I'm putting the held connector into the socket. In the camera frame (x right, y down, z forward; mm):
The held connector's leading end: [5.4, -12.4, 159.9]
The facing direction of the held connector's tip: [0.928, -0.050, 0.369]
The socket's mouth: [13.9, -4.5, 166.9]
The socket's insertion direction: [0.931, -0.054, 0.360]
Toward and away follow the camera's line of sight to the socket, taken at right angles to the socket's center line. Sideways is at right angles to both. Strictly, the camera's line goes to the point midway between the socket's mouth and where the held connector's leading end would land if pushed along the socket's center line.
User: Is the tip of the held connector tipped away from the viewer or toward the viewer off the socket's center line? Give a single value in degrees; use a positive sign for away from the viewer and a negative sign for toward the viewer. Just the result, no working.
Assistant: 1
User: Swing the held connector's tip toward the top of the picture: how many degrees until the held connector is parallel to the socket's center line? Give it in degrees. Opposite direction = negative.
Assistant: 0
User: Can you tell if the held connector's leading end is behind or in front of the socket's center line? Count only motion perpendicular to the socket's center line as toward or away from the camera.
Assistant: In front
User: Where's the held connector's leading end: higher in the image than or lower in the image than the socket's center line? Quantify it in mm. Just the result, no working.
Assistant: Higher, 8.6 mm
